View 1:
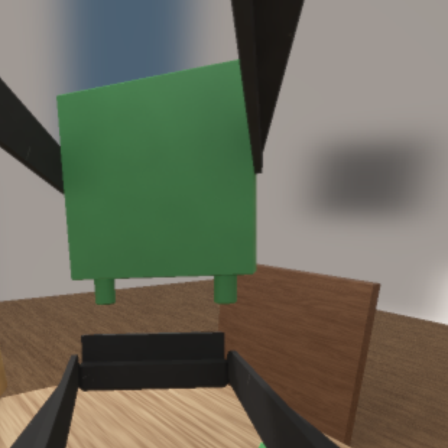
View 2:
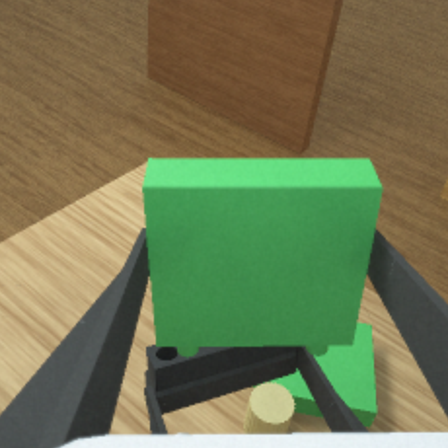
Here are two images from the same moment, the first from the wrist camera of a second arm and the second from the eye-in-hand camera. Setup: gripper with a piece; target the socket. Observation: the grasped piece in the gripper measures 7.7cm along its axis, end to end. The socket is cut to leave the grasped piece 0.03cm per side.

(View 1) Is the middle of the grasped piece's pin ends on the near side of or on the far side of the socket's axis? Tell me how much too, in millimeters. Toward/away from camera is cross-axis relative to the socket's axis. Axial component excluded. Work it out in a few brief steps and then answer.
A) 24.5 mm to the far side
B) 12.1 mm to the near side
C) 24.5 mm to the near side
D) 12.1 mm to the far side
View 1: leading end at (162, 303), socket at (152, 333)
View 2: leading end at (252, 348), socket at (222, 338)
Let g be the gap along the axis, d the offset away from view 1's camera, and s the offset to the right in view 1
s ≈ 4.6 mm
In view 1 it looks 11.5 mm out along the axis: 1.0 g + 0.04 d = 11.5
In view 2 it looks -4.2 mm out along the axis: 0.78 g + 0.6 d + 0.17 s = -4.2
Solving: g = 12.5 mm, d = -24.5 mm
Final answer: C
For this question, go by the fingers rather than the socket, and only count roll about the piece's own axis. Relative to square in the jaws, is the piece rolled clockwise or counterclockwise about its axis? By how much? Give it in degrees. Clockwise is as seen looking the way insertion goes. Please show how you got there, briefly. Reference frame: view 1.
Across its leading end, its midline runs from (96, 304) to (236, 302)
Square in the fingers, that would run from (96, 304) to (236, 302)
So it's rolled about 0°
Final answer: 0°
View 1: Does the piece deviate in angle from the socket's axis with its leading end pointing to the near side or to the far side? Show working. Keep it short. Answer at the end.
If it were straight, the piece would be seen about 92° from end-on
It's seen about 83° from end-on
Its rear end leans 92 - 83 = 9° to the near side, so its leading end points to the far side
Final answer: far side
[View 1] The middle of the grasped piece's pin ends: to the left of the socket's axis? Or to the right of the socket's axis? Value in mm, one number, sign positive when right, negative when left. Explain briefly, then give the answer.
Leading end at (162, 303), socket at (152, 333)
Gap along the axis ≈ 12.5 mm
Pushed straight in, it lands at (163, 335)
Its miss has a component of 11.1 px right
Scale that way ≈ 2.4 px/mm
Offset = 11.1 / 2.4 = 4.6 mm
Final answer: 4.6
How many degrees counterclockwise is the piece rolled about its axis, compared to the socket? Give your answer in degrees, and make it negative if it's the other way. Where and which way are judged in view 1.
-21
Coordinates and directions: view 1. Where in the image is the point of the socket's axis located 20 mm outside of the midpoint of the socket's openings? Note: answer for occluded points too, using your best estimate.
(151, 288)
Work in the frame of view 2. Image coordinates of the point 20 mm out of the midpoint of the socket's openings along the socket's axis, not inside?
(221, 298)
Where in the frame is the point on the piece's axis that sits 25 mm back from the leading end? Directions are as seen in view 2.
(255, 299)
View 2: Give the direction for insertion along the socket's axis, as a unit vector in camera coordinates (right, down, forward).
[0.01, 0.91, 0.41]
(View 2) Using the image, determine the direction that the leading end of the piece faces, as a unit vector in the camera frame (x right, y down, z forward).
[-0.01, 0.84, 0.55]
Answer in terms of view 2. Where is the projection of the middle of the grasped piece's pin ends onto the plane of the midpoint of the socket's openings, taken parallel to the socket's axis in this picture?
(252, 374)
